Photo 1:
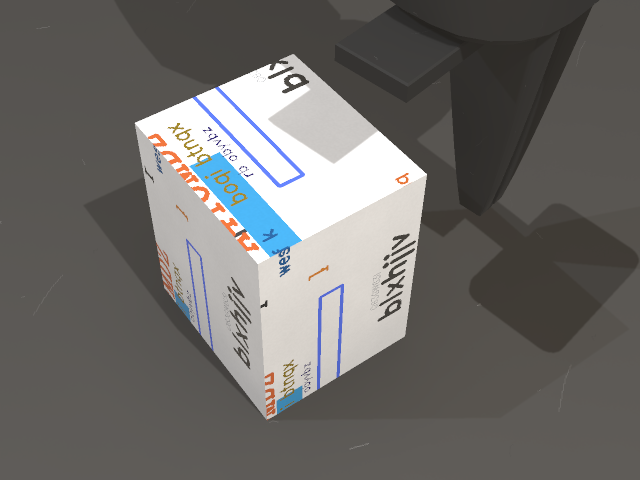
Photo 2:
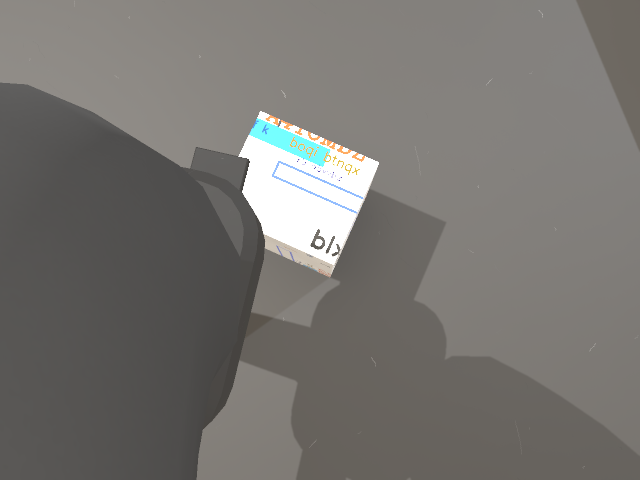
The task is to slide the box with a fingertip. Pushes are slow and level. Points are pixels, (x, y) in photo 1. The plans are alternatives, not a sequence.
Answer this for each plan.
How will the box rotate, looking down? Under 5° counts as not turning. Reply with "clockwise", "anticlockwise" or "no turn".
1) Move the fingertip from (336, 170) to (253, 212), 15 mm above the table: anticlockwise
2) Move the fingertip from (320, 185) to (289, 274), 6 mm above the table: anticlockwise
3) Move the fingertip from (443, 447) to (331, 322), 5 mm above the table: anticlockwise
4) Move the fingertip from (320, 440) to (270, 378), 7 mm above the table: clockwise
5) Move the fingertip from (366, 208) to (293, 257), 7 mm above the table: anticlockwise
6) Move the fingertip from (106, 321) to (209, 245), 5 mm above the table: clockwise
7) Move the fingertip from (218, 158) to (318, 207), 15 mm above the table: clockwise
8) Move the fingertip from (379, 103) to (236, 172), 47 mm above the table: anticlockwise
